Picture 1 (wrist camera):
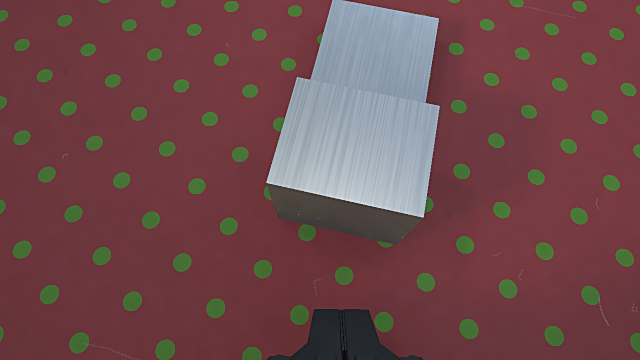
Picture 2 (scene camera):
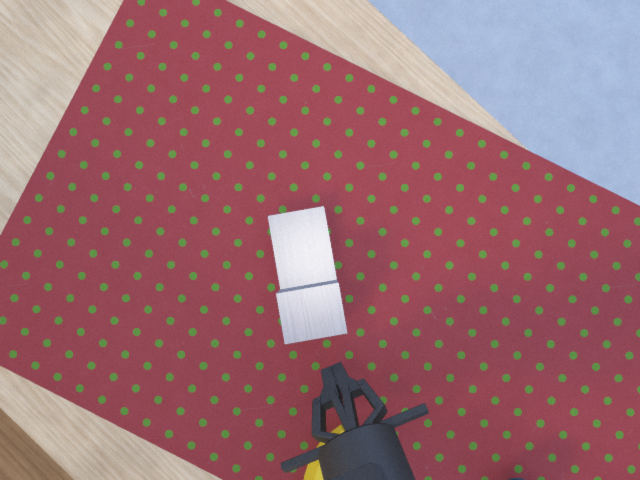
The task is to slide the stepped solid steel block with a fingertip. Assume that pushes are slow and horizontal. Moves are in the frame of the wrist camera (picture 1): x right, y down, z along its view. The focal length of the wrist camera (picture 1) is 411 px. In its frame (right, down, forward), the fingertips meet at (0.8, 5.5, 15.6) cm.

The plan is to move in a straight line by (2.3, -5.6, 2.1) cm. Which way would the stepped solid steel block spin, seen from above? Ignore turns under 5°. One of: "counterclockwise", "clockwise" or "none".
counterclockwise
